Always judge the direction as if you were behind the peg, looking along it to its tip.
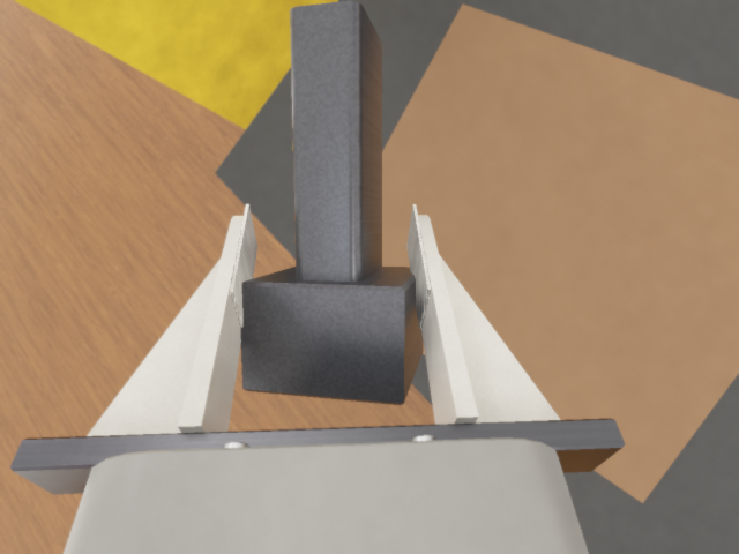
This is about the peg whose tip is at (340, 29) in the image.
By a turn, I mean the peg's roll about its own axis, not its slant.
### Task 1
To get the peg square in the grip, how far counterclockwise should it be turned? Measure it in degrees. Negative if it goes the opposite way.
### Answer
-17
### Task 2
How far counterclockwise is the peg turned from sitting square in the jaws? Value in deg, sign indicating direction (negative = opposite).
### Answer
17
